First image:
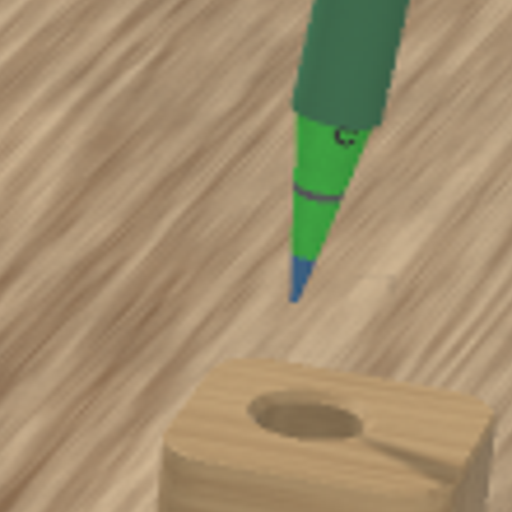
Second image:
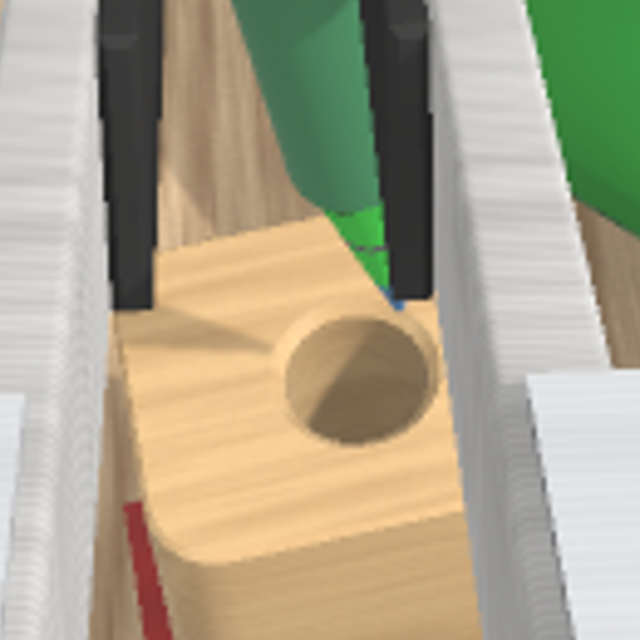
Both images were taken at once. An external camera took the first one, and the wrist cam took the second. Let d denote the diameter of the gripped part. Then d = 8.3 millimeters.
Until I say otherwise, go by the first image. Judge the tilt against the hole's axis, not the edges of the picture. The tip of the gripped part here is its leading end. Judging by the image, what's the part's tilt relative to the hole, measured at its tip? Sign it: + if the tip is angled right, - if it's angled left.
-7°
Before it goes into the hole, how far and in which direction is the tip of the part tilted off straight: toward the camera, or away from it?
2° toward the camera
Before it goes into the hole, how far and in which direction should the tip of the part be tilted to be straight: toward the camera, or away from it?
2° away from the camera
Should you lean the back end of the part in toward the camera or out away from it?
toward
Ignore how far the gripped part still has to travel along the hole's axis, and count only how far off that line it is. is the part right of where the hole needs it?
no
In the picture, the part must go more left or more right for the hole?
More right
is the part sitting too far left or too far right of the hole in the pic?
too far left
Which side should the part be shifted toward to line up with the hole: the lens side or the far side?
the lens side
